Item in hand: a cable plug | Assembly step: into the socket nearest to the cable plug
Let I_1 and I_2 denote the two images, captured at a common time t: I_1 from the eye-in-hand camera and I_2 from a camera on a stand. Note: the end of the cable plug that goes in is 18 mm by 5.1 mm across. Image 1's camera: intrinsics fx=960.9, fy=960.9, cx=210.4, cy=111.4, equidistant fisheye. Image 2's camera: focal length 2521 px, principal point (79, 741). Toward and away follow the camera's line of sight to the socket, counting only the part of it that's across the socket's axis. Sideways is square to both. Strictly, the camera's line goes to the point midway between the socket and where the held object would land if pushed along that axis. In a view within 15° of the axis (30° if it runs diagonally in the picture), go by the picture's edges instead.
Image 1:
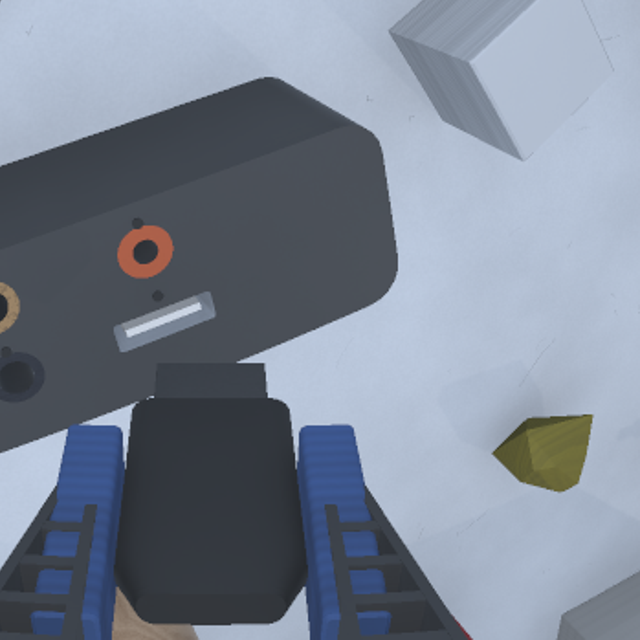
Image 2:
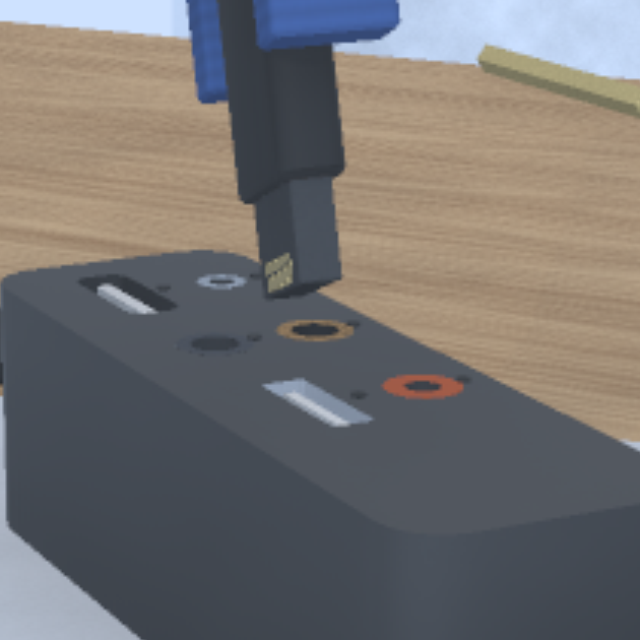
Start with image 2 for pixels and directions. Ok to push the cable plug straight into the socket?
Not yet. Swing the cable plug's back end 8° right and 20° toward the camera, pivoting on its tip. Roll it 12° counterclockwise, as seen from its back end. Shift the cable plug 2.1 mm right and 3.7 mm away from the camera. Then slide it straight in.
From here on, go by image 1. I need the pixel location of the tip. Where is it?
(210, 374)
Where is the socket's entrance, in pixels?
(165, 321)
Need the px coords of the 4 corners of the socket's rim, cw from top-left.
(112, 327), (209, 290), (216, 316), (120, 353)
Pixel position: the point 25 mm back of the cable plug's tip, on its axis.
(210, 469)
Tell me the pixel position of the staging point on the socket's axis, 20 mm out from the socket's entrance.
(204, 378)
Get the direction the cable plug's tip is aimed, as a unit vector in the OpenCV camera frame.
[0.00, -0.33, 0.94]
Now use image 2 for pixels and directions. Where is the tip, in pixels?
(302, 290)
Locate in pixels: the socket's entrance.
(317, 402)
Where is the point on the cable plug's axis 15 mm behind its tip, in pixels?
(288, 162)
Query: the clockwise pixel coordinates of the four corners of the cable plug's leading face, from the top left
(263, 300), (300, 283), (343, 279), (304, 296)
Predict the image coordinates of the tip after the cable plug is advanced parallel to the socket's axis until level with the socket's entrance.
(299, 411)
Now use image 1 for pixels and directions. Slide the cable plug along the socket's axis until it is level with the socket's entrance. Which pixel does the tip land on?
(181, 333)
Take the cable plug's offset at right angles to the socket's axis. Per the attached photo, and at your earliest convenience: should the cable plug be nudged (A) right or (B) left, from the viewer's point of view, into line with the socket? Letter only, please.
B
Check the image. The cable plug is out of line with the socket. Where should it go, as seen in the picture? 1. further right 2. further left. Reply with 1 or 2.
2
